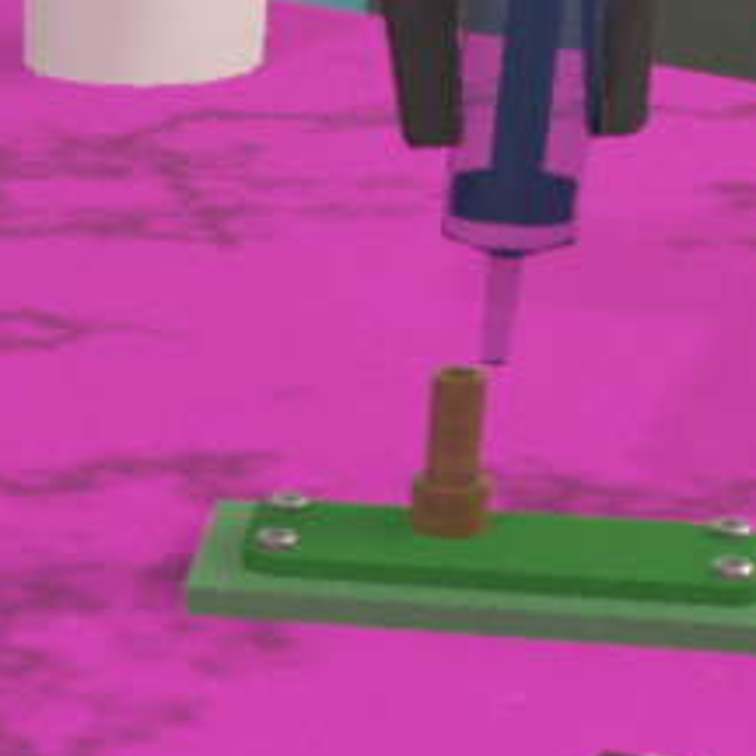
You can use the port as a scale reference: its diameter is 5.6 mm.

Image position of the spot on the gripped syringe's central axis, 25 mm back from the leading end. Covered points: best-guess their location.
x=512, y=203
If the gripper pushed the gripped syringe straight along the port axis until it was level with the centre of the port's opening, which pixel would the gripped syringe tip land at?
x=491, y=383
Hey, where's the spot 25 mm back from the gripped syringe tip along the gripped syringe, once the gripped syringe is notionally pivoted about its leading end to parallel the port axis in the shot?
x=506, y=206
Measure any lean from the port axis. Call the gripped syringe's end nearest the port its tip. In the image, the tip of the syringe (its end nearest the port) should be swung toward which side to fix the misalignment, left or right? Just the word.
right
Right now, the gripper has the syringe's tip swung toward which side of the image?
Left
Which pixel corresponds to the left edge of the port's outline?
x=441, y=372
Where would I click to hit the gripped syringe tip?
x=493, y=362
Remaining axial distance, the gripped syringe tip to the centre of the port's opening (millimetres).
3 mm
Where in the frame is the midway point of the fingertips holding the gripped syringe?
x=525, y=141
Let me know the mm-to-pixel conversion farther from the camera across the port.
1.8
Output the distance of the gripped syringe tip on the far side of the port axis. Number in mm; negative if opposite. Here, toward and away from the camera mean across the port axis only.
-5
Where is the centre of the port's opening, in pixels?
x=459, y=372
